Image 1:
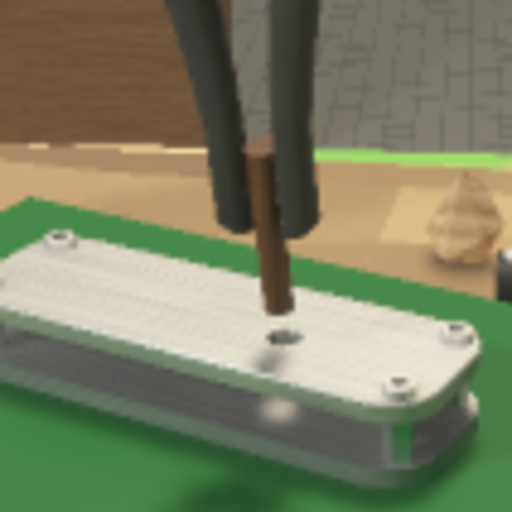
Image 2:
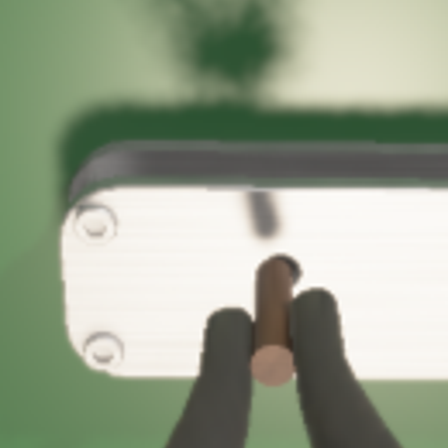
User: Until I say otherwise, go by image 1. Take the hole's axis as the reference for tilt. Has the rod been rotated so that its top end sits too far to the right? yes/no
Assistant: no

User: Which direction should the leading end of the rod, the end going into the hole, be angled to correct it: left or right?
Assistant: left

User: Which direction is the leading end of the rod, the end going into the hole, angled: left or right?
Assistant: right

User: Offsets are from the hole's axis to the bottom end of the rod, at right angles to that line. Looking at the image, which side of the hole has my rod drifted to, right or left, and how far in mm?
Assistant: Left, 0.9 mm

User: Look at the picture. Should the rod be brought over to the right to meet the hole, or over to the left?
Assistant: right

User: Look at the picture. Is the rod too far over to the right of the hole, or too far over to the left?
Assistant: left

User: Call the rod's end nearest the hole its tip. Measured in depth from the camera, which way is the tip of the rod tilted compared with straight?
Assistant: Away from the camera

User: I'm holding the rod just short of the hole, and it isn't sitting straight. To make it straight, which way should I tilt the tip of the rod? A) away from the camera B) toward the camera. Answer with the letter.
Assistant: B

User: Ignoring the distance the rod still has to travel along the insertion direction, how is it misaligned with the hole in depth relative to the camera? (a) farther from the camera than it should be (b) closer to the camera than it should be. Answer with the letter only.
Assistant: b

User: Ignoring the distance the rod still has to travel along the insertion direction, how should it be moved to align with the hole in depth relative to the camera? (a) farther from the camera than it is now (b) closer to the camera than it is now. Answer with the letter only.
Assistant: a

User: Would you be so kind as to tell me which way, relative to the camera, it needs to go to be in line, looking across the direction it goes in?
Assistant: Away from the camera
